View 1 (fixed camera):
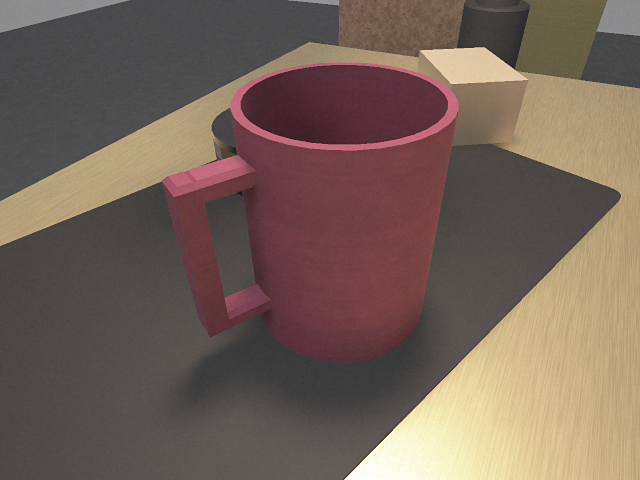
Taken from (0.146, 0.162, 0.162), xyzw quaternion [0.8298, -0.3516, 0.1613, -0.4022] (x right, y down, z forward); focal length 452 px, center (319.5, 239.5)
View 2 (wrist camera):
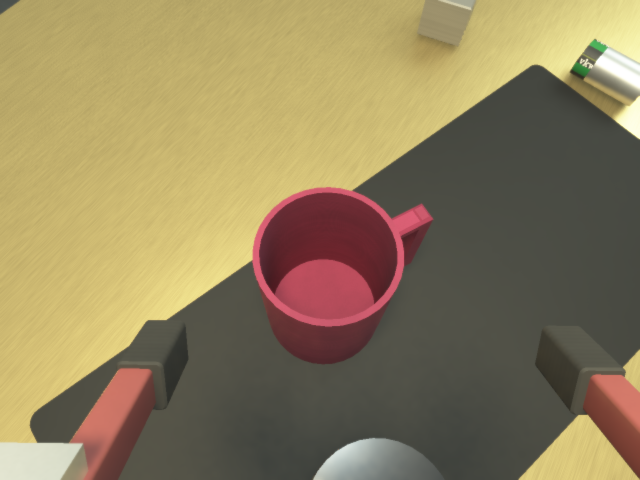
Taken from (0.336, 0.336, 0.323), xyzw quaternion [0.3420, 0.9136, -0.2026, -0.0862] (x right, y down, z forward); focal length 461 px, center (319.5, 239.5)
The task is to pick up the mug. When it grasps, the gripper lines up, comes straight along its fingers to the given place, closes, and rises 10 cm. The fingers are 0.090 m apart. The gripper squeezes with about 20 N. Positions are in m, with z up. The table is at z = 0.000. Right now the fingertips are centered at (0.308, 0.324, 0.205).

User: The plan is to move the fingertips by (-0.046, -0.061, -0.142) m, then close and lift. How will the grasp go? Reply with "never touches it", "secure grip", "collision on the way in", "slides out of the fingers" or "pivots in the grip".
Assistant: secure grip

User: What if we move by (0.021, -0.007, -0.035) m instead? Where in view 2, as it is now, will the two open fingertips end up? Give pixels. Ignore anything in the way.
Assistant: (146, 395) and (431, 398)

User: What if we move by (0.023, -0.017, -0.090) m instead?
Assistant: (169, 395) and (379, 398)

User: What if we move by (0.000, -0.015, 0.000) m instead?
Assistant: (155, 298) and (492, 303)

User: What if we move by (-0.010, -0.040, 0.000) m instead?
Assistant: (138, 214) and (448, 219)

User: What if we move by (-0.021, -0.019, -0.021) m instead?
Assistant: (223, 270) and (501, 274)

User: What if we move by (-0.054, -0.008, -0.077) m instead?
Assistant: (320, 287) and (521, 290)
